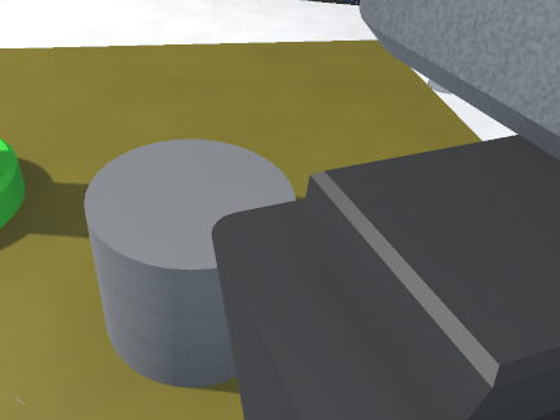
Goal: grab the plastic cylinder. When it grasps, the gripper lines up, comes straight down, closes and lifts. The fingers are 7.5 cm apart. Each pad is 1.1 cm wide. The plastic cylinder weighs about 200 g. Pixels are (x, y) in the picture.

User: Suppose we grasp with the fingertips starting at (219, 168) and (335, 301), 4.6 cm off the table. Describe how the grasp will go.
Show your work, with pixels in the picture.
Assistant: Way in: clear.
The fingers overlap it by 1.5 cm from their tips.
They meet a corner or a slope.
That's too steep for friction to hold.
Answer: It slips out as the fingers close.
